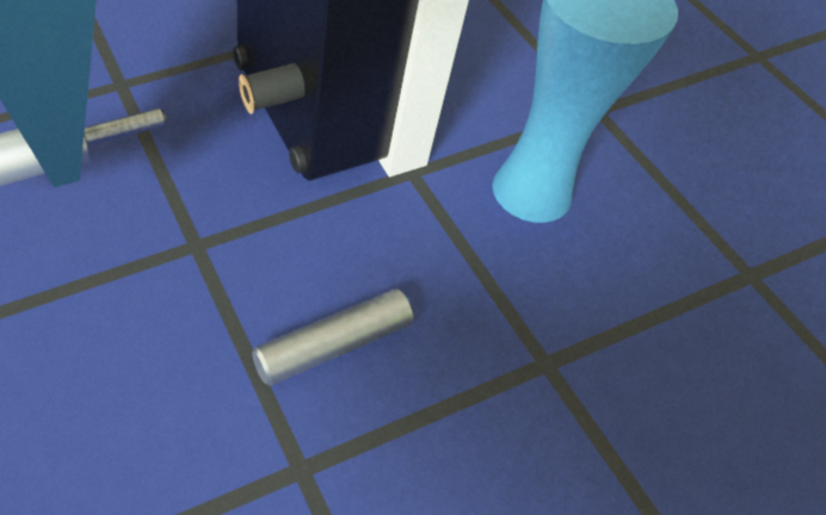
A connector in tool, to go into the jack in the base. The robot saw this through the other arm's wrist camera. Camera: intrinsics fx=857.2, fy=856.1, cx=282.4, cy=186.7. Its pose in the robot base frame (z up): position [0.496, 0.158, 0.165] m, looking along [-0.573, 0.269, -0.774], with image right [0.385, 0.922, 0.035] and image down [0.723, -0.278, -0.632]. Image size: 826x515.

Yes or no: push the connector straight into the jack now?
Yes. It's lined up and straight, so slide it straight in.
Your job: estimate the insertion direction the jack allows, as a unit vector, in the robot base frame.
[0.00, 1.00, 0.00]
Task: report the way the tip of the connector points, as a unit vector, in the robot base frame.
[0.00, 1.00, 0.00]
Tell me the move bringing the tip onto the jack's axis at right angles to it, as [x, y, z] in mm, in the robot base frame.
[0.0, 0.0, 0.0]
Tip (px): x=164, y=116
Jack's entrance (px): x=246, y=94
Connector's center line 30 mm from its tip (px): x=25, y=152
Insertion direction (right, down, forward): [0.92, -0.28, 0.27]
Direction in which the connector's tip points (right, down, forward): [0.92, -0.28, 0.27]
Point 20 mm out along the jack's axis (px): x=160, y=117
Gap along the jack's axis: 19.2 mm
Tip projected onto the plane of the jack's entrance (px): x=246, y=94
